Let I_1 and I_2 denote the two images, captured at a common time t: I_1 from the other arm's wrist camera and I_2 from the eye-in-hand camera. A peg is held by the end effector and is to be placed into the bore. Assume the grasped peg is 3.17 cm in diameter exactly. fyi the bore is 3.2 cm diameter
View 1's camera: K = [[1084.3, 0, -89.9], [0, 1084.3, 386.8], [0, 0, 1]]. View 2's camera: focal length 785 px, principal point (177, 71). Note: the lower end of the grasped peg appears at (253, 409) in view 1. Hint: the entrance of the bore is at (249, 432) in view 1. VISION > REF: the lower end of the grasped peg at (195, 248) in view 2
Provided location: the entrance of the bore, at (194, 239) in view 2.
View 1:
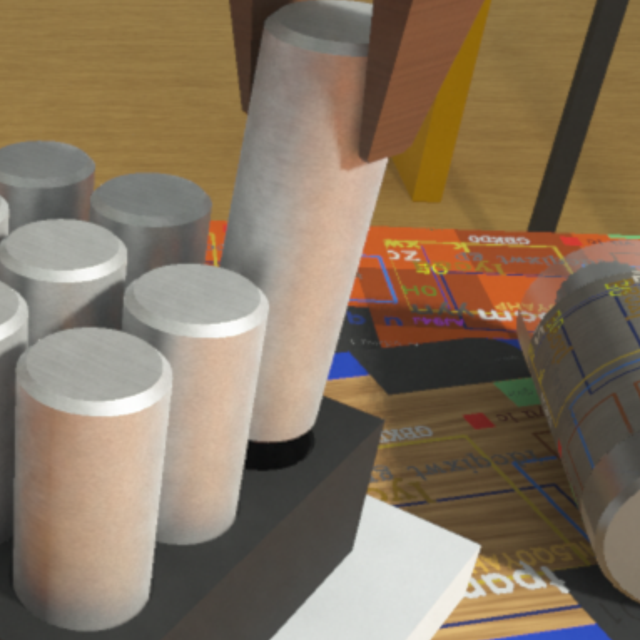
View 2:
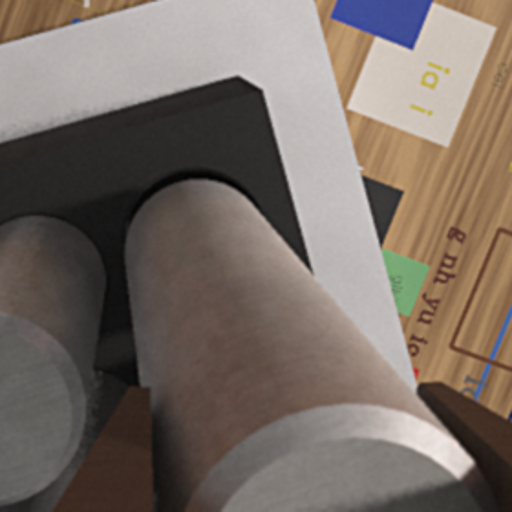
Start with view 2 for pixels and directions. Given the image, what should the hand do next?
Tilt the peg's tail end 4° left, pivoting on its tip. Then slide it straight in.
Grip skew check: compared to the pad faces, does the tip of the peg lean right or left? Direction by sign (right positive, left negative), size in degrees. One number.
-4
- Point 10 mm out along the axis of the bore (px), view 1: (254, 402)
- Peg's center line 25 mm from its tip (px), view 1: (271, 333)
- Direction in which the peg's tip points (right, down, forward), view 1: [0.01, 0.80, 0.61]
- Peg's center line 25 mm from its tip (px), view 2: (212, 286)
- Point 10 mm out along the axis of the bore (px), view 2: (196, 252)
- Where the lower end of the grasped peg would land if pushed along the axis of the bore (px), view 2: (193, 239)
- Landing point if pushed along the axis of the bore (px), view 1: (250, 431)
